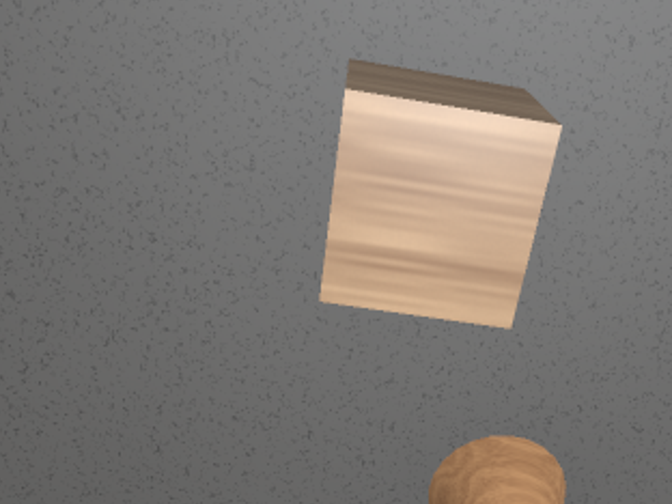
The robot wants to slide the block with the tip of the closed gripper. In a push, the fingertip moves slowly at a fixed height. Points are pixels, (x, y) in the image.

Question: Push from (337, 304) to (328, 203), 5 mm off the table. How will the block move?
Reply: It slides, and turns clockwise by about 30° (seen from above).
